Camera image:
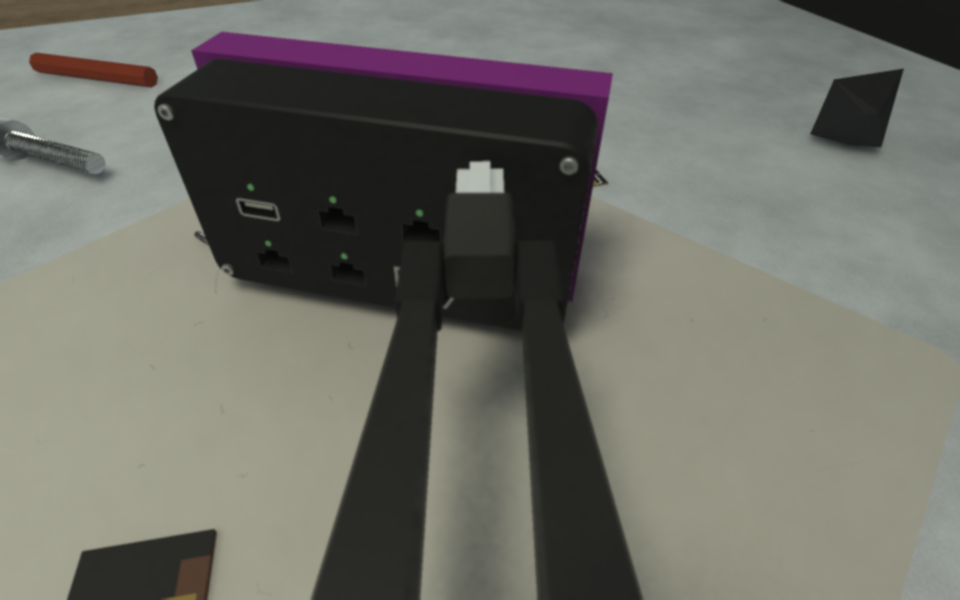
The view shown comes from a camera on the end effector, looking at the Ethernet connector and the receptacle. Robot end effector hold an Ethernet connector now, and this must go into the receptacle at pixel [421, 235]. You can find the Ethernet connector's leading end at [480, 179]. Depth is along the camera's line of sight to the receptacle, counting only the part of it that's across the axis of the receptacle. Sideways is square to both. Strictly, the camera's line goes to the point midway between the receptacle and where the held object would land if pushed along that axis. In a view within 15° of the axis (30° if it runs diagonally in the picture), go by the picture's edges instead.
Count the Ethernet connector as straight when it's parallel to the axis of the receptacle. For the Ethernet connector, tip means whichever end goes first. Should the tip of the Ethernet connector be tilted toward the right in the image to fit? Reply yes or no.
yes
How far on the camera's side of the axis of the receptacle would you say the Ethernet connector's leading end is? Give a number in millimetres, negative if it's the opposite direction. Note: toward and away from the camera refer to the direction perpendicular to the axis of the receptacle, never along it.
+32
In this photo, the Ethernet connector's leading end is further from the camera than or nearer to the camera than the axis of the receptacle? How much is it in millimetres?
nearer, 32 mm
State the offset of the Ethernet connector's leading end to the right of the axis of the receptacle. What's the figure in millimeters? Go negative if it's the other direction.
+8
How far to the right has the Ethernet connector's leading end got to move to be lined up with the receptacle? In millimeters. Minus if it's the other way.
-8
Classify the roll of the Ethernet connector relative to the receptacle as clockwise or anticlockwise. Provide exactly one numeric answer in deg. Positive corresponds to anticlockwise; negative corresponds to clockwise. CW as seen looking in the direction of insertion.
+1.5
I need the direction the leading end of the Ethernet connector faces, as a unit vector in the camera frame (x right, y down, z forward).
[0.01, -0.70, 0.71]
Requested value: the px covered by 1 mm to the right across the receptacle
3.3
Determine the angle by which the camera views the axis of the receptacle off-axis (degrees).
41.9°
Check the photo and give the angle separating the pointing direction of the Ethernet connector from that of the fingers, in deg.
0.0°
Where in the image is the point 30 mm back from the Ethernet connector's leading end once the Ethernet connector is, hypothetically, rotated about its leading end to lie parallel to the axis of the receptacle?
[449, 250]
